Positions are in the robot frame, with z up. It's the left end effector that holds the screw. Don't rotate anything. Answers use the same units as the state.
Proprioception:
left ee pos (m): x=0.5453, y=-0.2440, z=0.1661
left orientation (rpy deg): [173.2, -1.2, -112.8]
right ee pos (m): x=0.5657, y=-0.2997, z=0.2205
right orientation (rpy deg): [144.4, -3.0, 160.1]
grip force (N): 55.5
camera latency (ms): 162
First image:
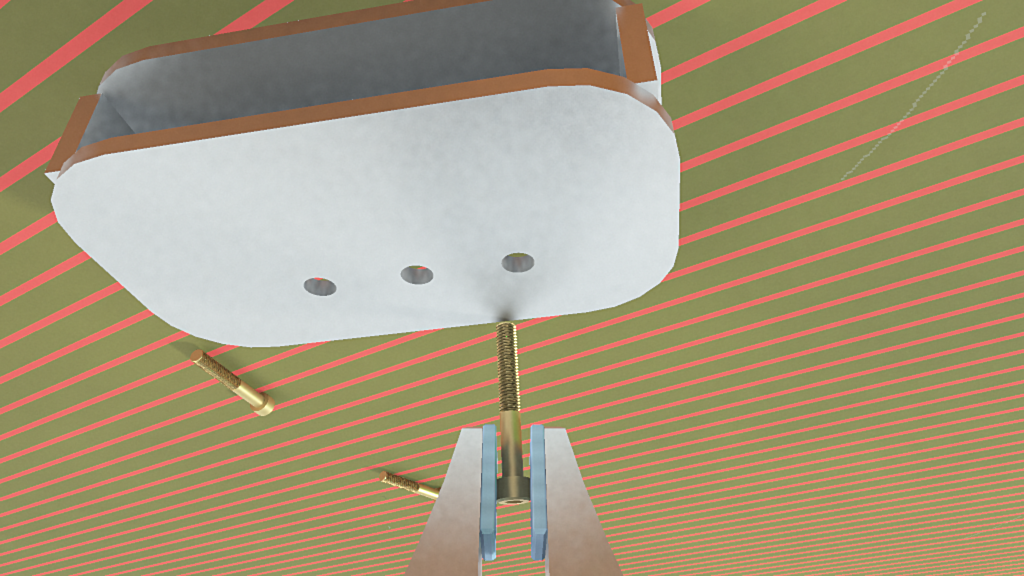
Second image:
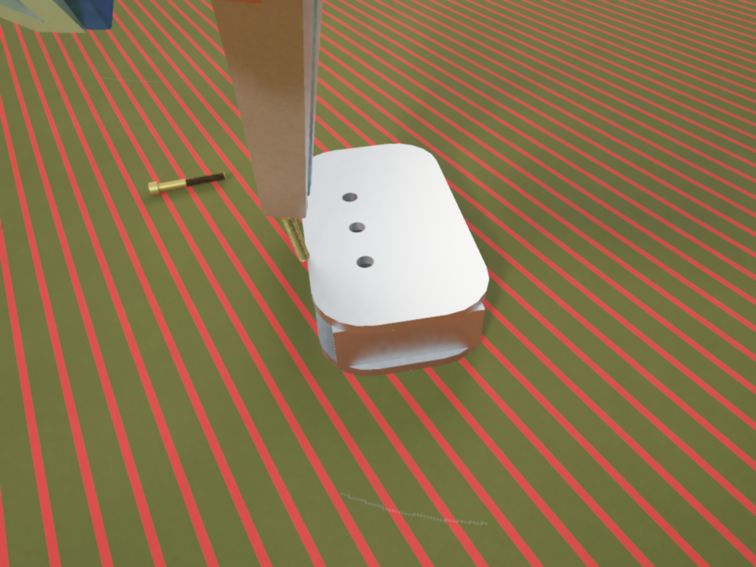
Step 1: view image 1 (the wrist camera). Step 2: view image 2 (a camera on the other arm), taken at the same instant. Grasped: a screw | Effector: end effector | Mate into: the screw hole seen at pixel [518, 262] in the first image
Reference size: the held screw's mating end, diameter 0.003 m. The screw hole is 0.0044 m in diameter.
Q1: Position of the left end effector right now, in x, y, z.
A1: x=0.5453, y=-0.2440, z=0.1661
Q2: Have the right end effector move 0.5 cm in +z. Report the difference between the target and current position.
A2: x=0.0000, y=0.0000, z=0.0050
